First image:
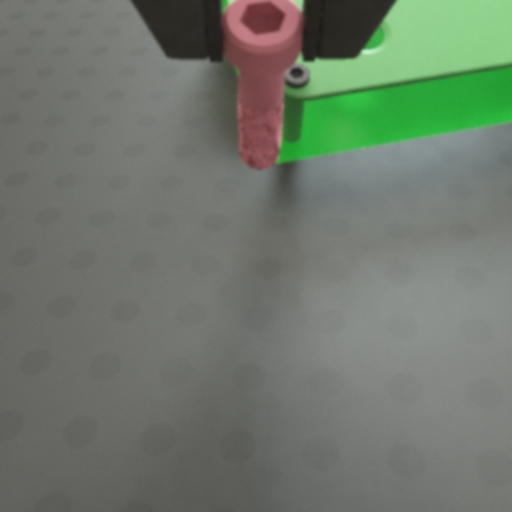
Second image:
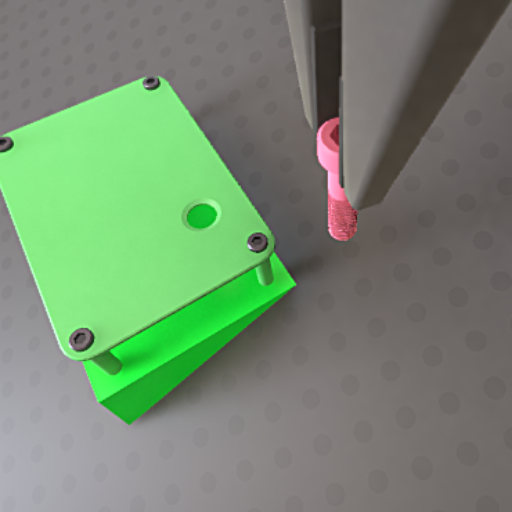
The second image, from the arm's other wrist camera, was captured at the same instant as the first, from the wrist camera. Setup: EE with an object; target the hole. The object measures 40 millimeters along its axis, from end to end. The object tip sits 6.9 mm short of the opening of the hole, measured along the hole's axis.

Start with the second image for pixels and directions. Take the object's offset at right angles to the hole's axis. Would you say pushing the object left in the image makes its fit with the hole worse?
No
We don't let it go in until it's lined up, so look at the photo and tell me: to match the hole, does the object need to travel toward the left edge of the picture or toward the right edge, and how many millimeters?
Toward the left edge, 39.3 mm
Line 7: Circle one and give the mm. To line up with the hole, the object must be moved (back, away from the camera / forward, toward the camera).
Back, away from the camera, 18.3 mm
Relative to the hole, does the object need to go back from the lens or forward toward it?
Back from the lens, 18.3 mm.
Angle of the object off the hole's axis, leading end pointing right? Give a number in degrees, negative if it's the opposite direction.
0.0
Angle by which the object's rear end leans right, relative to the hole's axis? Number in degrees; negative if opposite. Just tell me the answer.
0.0
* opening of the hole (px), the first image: (365, 32)
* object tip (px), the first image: (259, 152)
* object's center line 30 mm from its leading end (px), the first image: (261, 58)
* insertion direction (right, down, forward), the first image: [0.00, 0.57, 0.82]
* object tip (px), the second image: (342, 228)
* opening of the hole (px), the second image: (201, 214)
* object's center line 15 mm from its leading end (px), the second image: (343, 198)
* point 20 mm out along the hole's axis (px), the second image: (186, 174)
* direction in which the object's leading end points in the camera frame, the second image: [0.00, 0.57, 0.82]
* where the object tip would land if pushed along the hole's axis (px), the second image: (342, 241)
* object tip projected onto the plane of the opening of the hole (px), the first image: (259, 170)
